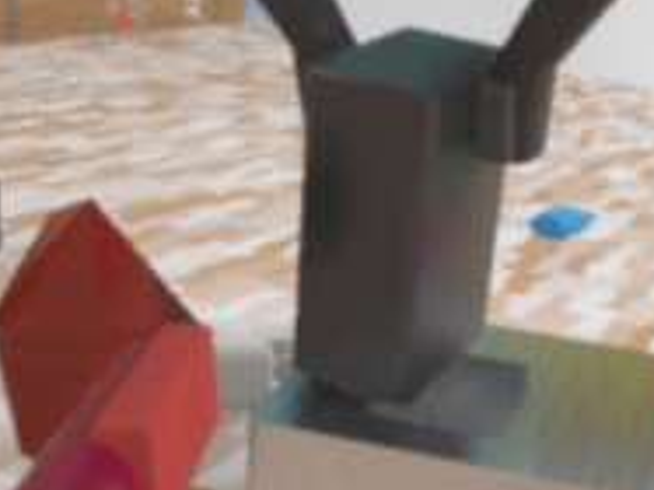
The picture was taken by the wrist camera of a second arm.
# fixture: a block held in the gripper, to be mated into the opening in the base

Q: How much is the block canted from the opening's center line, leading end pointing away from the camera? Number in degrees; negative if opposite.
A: +8.3
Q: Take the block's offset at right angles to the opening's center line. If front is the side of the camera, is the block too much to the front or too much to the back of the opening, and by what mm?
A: Too much to the back, 9.6 mm.
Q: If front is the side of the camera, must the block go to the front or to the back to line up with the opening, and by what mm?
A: To the front, 9.6 mm.
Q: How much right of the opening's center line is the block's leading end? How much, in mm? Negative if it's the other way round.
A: -14.6
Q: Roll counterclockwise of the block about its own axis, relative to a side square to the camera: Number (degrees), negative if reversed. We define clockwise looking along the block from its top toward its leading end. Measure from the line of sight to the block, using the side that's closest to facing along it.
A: -26.3
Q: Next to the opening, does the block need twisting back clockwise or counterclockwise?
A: counterclockwise
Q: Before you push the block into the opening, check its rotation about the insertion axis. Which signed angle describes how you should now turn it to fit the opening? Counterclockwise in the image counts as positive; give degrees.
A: +11.9°
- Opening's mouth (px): (457, 388)
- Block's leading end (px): (391, 350)
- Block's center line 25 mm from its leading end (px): (401, 244)
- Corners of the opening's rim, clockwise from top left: (418, 345), (540, 367), (503, 441), (362, 413)
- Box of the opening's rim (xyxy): [362, 345, 540, 441]
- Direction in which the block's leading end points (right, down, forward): [-0.09, 0.89, 0.45]
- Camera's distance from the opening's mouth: 25.3 cm
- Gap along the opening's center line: 3.4 mm
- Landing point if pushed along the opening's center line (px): (390, 365)
